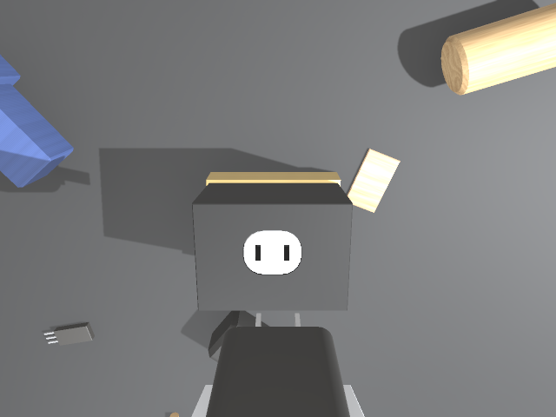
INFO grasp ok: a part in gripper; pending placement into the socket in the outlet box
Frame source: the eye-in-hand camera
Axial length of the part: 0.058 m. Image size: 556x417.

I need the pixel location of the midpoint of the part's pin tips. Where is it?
(277, 320)

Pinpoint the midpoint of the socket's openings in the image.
(272, 253)

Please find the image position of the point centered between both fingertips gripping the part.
(278, 396)

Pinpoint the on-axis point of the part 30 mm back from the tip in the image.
(277, 384)

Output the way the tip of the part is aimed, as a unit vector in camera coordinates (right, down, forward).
[0.00, -0.29, 0.96]

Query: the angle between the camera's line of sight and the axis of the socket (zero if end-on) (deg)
21°

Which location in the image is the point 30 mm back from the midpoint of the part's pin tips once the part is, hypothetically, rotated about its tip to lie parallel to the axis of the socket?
(277, 381)

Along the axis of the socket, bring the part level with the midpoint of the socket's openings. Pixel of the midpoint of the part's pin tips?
(277, 266)

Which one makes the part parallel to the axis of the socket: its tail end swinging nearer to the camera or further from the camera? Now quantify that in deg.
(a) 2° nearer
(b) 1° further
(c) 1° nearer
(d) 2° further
a

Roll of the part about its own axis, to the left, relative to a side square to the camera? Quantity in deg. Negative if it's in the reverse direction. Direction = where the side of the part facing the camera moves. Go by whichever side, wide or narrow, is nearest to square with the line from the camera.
0

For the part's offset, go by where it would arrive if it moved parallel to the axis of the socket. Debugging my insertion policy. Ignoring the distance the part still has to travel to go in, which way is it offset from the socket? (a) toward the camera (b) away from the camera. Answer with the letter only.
b

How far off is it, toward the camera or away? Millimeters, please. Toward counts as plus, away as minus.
-6.4 mm

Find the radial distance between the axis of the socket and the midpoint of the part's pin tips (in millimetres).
6.9 mm

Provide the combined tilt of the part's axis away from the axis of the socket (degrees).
2°
